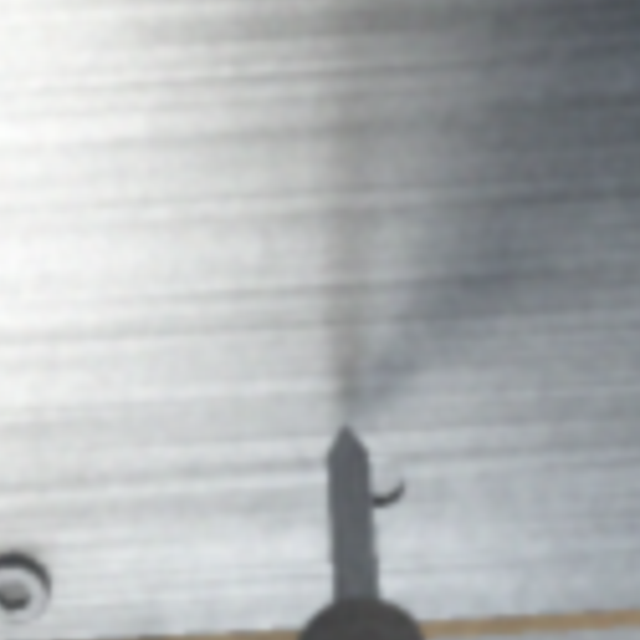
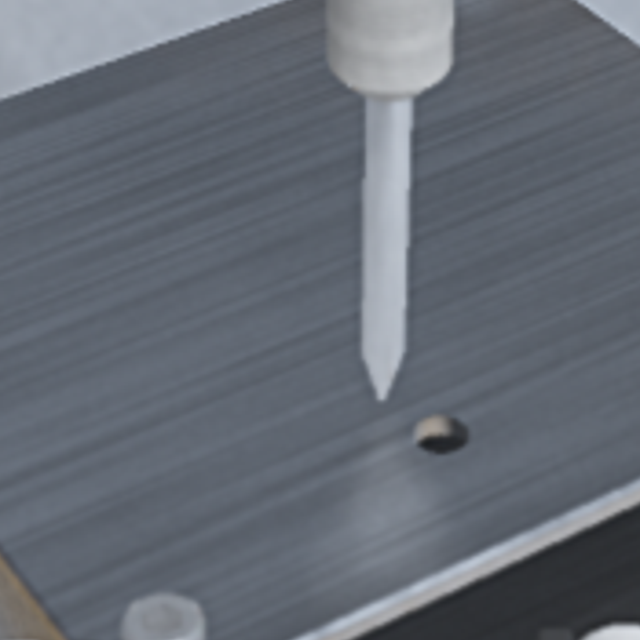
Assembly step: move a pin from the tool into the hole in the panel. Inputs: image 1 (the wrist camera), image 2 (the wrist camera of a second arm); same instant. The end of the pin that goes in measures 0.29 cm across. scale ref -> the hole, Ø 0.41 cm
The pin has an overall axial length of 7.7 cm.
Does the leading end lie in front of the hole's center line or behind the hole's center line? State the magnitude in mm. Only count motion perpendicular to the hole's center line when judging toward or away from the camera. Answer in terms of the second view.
Behind, 3 mm

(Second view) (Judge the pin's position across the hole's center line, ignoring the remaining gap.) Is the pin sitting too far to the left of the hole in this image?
Yes

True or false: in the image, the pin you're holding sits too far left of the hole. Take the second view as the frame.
True

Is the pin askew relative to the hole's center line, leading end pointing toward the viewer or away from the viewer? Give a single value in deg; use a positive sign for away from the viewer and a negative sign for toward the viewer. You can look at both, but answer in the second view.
-1

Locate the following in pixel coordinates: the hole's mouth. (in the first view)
(376, 482)

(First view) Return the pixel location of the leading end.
(345, 426)

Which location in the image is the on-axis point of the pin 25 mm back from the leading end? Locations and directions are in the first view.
(359, 623)

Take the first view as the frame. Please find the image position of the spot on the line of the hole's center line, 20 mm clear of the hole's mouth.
(380, 638)

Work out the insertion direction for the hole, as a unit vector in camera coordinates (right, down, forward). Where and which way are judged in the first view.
[-0.01, -0.63, 0.78]

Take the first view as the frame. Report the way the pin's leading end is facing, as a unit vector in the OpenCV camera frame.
[-0.04, -0.63, 0.78]

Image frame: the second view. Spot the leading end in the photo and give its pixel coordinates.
(381, 398)

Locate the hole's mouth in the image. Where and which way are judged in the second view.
(441, 435)

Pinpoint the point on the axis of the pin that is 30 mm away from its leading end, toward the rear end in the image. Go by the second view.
(390, 33)

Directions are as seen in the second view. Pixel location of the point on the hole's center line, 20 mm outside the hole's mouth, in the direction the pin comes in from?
(445, 205)

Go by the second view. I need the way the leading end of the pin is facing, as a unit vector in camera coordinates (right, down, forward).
[0.00, 0.72, 0.69]

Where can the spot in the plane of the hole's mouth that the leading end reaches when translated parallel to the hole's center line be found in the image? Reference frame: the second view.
(381, 406)

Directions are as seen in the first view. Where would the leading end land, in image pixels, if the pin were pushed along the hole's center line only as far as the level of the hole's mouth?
(345, 421)

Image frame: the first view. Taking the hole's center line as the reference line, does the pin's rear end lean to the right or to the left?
Right

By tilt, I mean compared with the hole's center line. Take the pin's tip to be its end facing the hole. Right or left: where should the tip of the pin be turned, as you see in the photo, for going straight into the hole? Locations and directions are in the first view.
right
